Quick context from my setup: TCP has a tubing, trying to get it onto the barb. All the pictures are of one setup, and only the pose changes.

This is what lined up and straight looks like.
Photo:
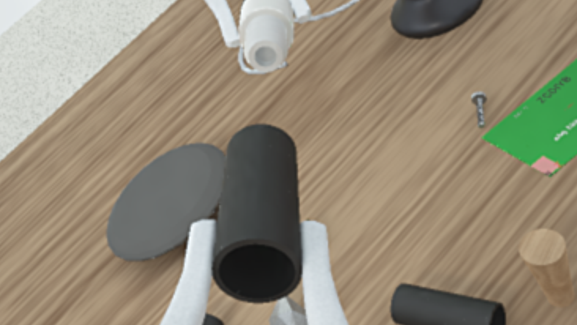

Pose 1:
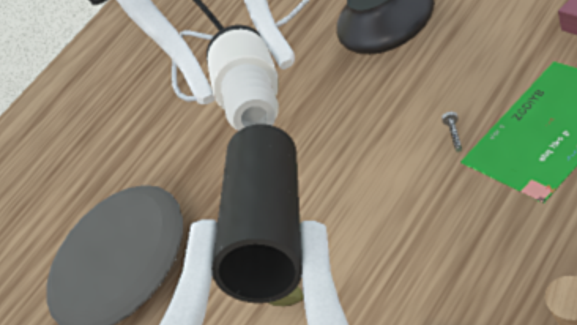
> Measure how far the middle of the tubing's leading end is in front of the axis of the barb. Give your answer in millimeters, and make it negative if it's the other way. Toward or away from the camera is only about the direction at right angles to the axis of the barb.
-2

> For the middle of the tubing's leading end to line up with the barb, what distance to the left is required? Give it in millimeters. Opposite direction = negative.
-1
